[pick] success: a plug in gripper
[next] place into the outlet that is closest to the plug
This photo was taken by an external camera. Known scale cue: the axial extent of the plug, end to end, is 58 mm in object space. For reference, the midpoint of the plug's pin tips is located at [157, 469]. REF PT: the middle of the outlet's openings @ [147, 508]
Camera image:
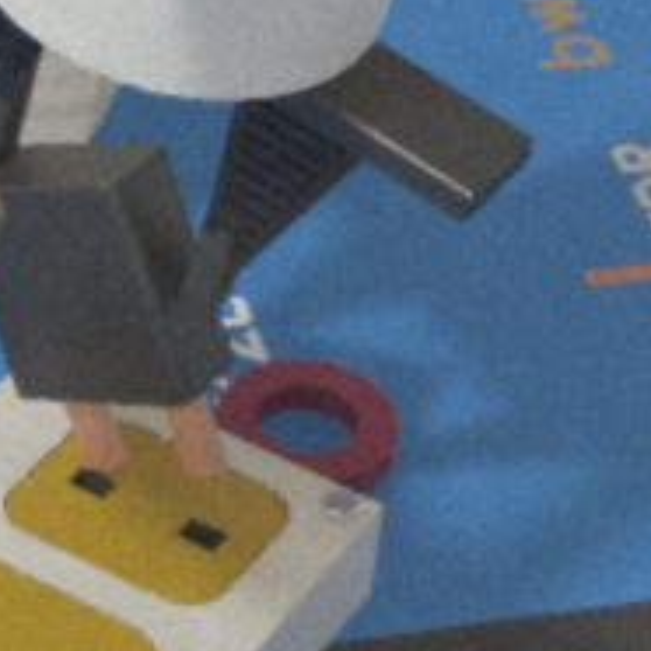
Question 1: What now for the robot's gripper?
Tilt the plug's back end 22° right and 14° closer to the camera, pivoting on its leading end. Roll it 2° counterclockwise, as seen from its back end. Move the plug 1.2 mm left and 2.2 mm closer to the camera. Then guide it straight in.
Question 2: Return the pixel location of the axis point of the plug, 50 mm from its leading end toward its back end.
[67, 208]
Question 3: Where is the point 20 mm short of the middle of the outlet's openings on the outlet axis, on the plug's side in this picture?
[155, 420]
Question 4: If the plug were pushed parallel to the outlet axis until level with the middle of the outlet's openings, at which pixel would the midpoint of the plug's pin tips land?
[154, 500]
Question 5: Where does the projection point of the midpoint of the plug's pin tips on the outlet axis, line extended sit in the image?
[150, 477]
